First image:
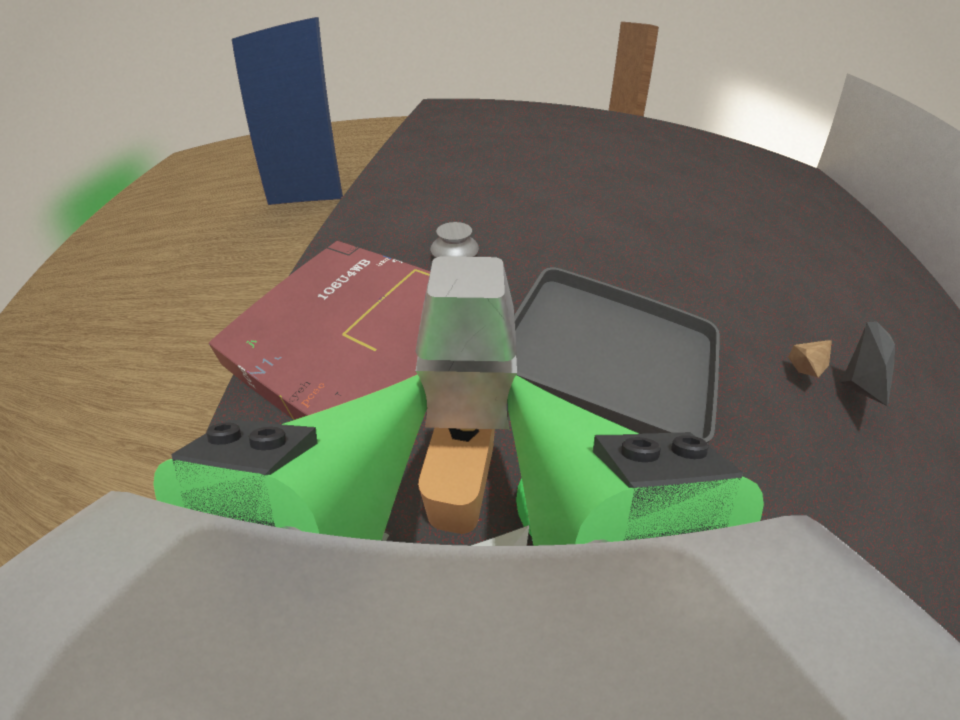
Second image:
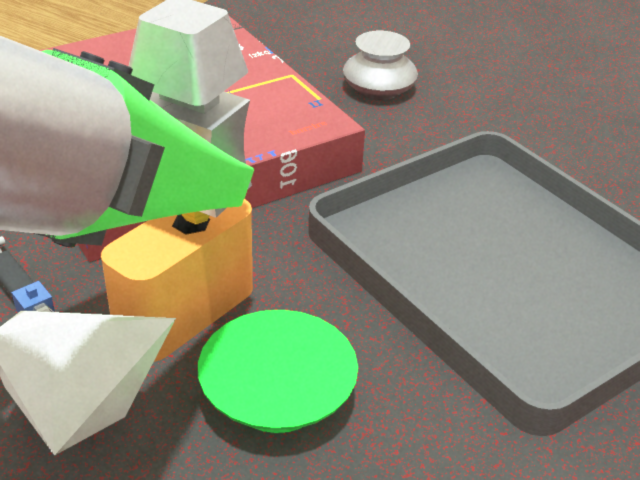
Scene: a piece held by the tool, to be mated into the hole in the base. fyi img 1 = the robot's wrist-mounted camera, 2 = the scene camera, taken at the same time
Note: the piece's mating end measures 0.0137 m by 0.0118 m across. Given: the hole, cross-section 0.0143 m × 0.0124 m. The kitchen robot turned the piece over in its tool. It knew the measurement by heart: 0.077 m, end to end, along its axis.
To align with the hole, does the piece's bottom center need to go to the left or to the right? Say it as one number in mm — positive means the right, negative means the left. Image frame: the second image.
-2.3

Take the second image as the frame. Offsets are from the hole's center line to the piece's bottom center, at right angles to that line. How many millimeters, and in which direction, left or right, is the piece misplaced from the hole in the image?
2.3 mm, right

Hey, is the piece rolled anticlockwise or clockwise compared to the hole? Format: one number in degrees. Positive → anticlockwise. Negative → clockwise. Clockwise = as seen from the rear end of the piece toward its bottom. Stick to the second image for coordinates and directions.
10

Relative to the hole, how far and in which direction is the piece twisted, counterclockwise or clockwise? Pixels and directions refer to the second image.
It's twisted 10° counterclockwise.

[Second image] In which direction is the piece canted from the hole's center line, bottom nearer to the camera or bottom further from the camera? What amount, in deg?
0°
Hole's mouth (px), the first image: [463, 428]
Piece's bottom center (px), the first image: [468, 423]
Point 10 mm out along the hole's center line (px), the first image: [463, 415]
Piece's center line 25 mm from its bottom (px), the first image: [467, 387]
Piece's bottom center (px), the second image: [197, 216]
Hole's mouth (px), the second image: [191, 222]
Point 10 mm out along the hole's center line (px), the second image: [189, 200]
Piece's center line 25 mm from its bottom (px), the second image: [193, 158]
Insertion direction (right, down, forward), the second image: [-0.03, 0.77, 0.63]
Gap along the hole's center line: 2.8 mm
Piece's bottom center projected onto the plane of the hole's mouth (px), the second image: [197, 222]
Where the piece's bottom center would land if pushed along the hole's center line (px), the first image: [468, 426]
